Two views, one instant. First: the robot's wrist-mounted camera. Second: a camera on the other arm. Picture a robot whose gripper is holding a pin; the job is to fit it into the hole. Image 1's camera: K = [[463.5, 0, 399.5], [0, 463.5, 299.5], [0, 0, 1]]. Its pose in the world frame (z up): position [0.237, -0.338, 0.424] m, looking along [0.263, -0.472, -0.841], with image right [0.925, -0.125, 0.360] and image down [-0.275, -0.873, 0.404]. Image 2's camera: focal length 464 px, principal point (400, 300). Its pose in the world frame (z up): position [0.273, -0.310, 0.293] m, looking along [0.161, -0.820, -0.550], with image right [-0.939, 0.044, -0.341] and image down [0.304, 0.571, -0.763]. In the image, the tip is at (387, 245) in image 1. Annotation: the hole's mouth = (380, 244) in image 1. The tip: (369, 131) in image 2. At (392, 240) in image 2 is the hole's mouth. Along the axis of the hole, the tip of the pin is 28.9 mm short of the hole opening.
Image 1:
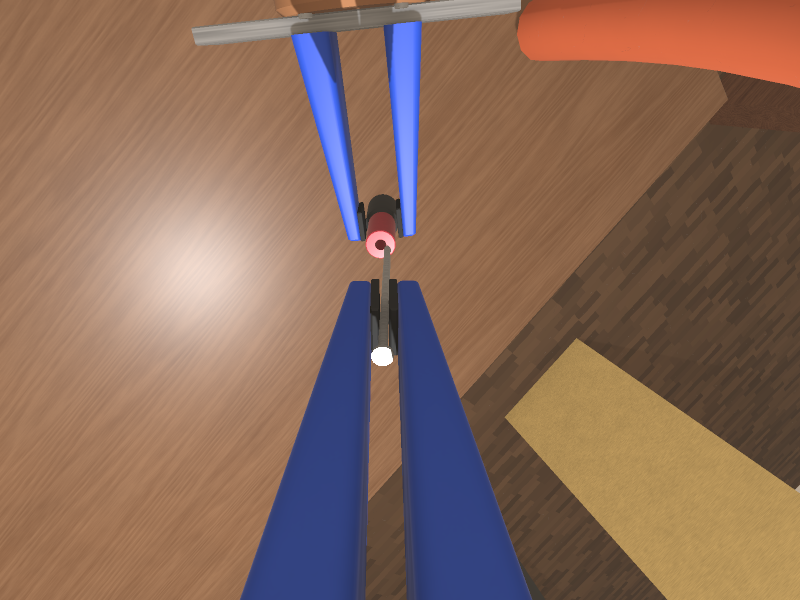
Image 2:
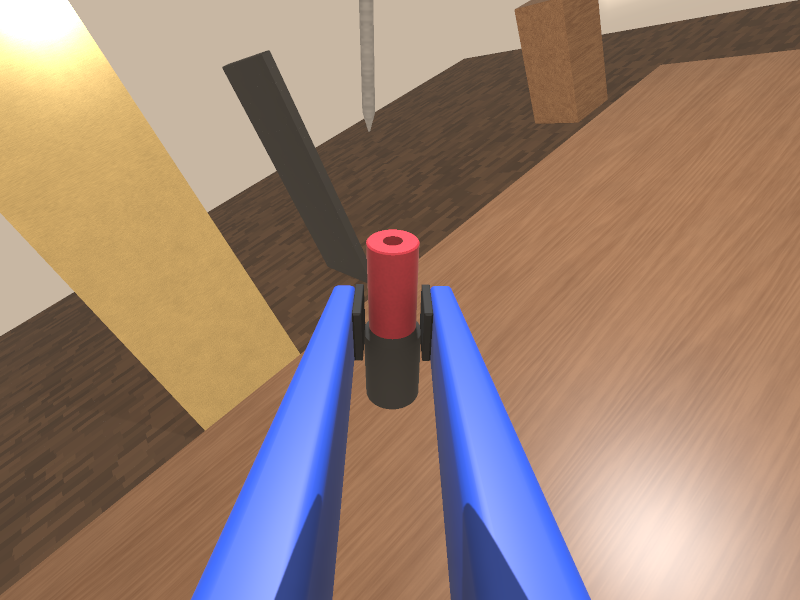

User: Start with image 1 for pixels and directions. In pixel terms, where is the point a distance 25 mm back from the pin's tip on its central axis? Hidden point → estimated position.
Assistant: (386, 273)

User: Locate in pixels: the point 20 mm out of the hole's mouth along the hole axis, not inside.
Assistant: (379, 263)

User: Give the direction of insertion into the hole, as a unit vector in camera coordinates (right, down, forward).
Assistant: [-0.01, -0.47, 0.88]

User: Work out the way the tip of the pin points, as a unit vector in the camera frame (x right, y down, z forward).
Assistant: [-0.01, -0.46, 0.89]

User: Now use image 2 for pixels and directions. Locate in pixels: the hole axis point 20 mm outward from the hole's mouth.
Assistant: (393, 159)

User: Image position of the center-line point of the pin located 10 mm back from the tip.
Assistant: (367, 73)

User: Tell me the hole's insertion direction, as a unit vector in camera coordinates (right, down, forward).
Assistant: [-0.01, 0.82, 0.57]

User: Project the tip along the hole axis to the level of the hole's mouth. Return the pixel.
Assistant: (372, 262)

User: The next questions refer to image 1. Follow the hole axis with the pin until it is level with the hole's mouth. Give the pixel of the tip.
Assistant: (388, 220)

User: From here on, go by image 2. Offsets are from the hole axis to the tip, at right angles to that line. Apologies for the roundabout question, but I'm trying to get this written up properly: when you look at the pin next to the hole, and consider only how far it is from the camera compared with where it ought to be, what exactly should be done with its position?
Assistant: Move it farther from the camera

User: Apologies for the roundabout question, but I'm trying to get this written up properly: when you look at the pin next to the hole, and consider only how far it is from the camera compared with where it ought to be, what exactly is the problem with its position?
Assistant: It's too close to the camera

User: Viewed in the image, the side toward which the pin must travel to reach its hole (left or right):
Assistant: Right

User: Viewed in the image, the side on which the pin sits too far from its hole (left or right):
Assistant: Left
